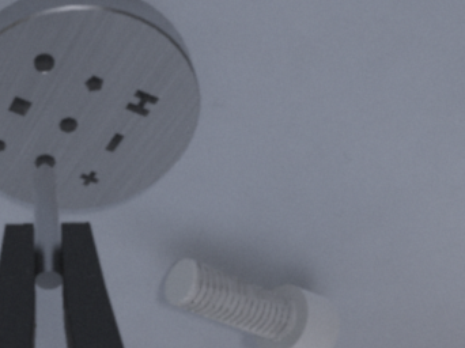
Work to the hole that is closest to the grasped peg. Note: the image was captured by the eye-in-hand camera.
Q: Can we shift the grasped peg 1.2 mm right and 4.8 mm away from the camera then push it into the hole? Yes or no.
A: No. That move goes the wrong way. Move the grasped peg 1.2 mm right and 4.8 mm towards the camera. Then slide it straight in.
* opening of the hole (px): [44, 63]
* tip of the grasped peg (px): [44, 166]
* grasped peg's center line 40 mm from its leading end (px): [48, 278]
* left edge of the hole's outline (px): [33, 63]
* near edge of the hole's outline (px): [43, 53]
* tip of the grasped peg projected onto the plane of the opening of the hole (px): [40, 77]
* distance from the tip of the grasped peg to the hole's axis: 5.0 mm
